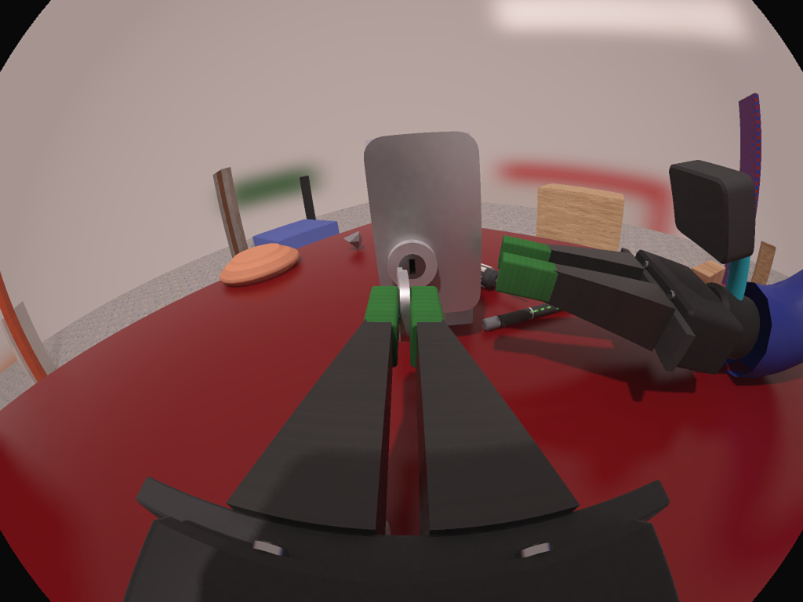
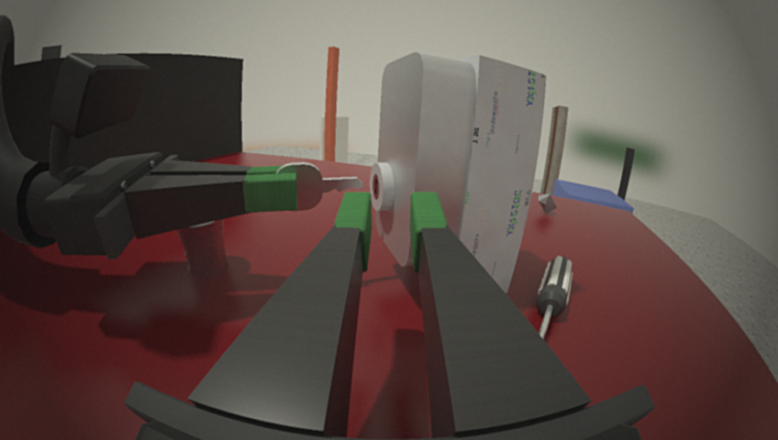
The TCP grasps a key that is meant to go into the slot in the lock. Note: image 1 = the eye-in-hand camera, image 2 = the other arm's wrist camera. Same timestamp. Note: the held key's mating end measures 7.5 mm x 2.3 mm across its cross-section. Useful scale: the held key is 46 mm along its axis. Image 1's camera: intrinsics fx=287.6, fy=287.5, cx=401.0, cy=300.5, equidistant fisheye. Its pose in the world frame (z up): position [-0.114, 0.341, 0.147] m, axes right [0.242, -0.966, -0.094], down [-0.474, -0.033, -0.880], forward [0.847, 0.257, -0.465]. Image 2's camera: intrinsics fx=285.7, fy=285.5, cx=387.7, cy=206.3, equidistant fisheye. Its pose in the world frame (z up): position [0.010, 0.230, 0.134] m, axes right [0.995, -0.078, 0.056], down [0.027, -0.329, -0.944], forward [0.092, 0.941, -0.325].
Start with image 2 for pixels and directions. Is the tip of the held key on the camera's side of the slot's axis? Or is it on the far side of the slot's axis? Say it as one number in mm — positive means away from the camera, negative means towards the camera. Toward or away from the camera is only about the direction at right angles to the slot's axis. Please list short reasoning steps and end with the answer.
Image 2: tip at (362, 184), slot at (375, 186)
Image 1: tip at (399, 272), slot at (412, 266)
Let g be the gap along the axis, d the offset away from image 2's camera, and s the offset downward in image 2
s ≈ -1.6 mm
In image 2 it looks 7.4 mm out along the axis: 0.96 g + 0.27 d = 7.4
In image 1 it looks -6.3 mm across the axis (right is positive): -0.96 d + 0.28 s = -6.3
Solving: g = 6.0 mm, d = 6.1 mm
Answer: +6.1

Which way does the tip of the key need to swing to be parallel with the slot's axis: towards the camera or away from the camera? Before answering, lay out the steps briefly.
If it were straight, the key would be seen about 77° from end-on
It's seen about 74° from end-on
Its tail end leans 77 - 74 = 3° towards the camera, so its tip points away from the camera
Answer: towards

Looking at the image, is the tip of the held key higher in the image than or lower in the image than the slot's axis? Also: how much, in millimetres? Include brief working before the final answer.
Tip at (362, 184), slot at (375, 186)
Gap along the axis ≈ 6.0 mm
Pushed straight in, it lands at (372, 183)
Its miss has a component of 3.1 px up in the image
Scale that way ≈ 1.88 px/mm
Offset = 3.1 / 1.88 = 1.6 mm
Answer: higher, 1.6 mm

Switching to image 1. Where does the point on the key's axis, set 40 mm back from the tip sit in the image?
(404, 313)

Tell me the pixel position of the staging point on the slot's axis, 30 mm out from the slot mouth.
(414, 293)

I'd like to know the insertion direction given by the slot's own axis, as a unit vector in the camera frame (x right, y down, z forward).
[0.01, -0.47, 0.88]

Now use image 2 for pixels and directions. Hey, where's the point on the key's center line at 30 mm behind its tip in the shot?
(305, 186)

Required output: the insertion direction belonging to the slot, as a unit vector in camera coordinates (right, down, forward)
[0.95, -0.05, 0.31]

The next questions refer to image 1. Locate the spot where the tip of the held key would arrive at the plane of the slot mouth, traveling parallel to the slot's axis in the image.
(399, 267)
